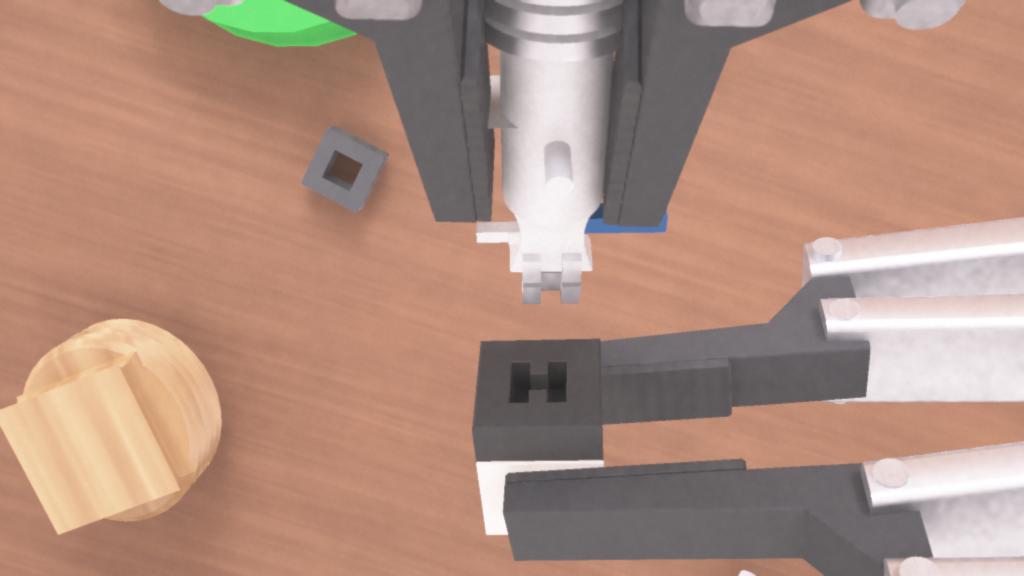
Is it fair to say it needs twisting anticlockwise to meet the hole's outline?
No

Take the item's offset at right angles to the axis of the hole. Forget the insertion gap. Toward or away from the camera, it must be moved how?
Toward the camera

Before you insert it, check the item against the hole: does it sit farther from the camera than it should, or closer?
Farther

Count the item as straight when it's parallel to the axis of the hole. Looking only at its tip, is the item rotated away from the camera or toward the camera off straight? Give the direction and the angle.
Away from the camera, 9°

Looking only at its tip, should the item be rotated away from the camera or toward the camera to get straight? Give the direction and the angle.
Toward the camera, 9°

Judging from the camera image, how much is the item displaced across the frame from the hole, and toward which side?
3 mm toward the right

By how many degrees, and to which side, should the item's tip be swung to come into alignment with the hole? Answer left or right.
3 degrees, right

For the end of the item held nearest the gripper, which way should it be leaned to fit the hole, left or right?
left

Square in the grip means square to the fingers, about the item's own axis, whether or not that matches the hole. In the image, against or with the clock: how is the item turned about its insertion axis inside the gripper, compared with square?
against the clock

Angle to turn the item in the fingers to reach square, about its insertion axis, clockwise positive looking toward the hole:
+3°
